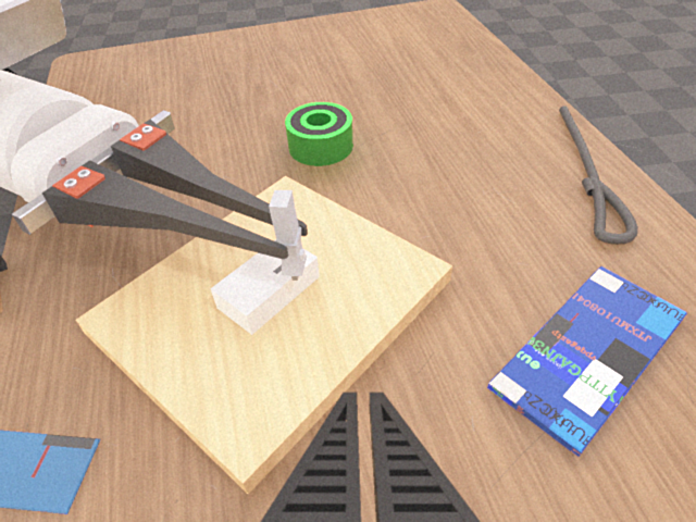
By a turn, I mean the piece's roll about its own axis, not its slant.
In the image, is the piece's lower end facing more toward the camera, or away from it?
Away

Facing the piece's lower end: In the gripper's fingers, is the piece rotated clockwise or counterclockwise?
Clockwise
